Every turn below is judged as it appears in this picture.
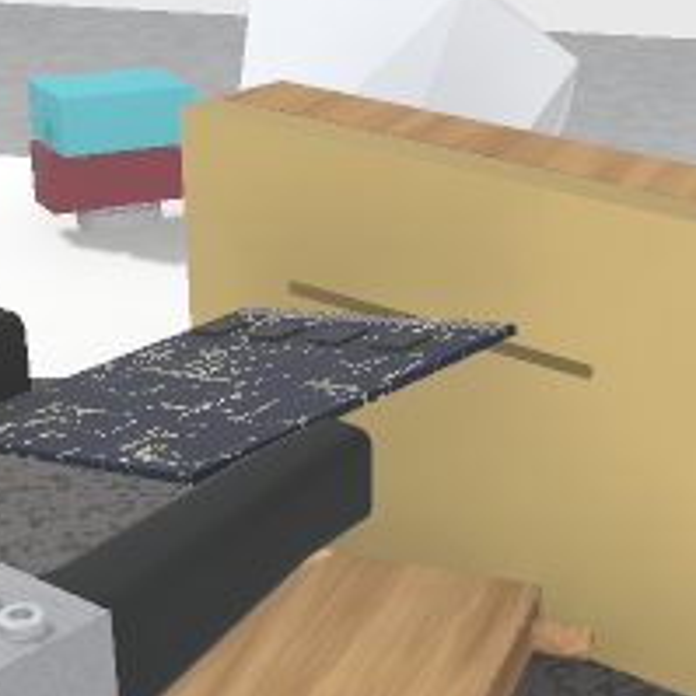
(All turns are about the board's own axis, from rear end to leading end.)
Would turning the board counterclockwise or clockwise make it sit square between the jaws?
Clockwise
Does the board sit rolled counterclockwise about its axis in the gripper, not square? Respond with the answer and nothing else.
Yes
